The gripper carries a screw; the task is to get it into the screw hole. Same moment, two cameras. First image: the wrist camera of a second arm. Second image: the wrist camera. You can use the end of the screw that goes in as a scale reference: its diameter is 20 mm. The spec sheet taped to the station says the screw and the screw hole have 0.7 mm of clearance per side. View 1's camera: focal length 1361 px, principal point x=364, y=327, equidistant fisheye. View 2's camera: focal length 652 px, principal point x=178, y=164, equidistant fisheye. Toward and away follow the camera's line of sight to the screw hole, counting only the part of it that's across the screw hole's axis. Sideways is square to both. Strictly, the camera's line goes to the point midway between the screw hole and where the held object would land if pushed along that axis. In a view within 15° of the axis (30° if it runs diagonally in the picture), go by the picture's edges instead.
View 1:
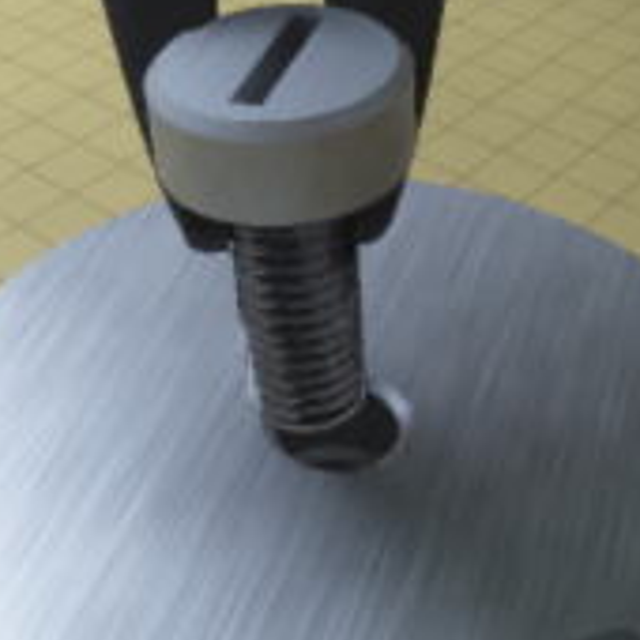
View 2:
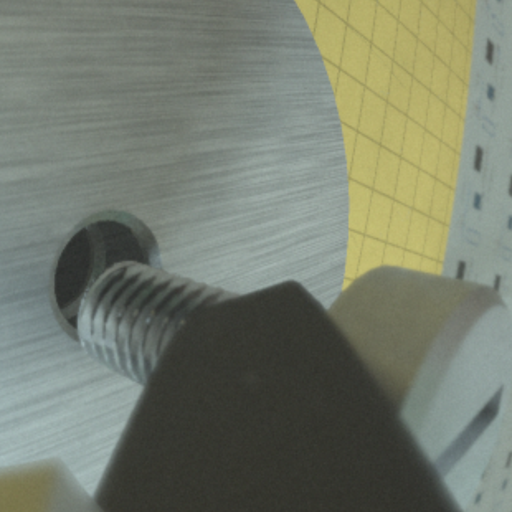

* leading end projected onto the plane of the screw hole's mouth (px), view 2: x=108, y=308
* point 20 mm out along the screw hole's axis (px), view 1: x=339, y=329
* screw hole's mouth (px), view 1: x=337, y=420

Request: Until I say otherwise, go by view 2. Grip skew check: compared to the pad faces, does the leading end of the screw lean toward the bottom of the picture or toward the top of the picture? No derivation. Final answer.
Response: up

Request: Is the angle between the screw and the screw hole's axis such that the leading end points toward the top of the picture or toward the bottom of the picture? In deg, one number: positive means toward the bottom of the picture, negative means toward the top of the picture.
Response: -3

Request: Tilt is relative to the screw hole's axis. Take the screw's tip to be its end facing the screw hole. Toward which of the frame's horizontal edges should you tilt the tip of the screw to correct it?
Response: Toward the bottom edge
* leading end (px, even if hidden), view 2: x=120, y=312
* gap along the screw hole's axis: 3.5 mm

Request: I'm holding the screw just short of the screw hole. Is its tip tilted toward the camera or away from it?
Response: Toward the camera.

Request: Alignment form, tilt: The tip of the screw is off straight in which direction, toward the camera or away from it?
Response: The tip is off straight by 3° toward the camera.
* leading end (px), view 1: x=308, y=395
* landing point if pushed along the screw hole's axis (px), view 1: x=308, y=410
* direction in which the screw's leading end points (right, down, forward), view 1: [0.04, 0.76, 0.65]
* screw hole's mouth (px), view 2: x=109, y=279
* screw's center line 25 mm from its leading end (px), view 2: x=223, y=355
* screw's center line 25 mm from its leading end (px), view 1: x=297, y=278

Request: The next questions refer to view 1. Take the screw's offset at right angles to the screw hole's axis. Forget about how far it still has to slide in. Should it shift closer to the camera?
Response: Yes
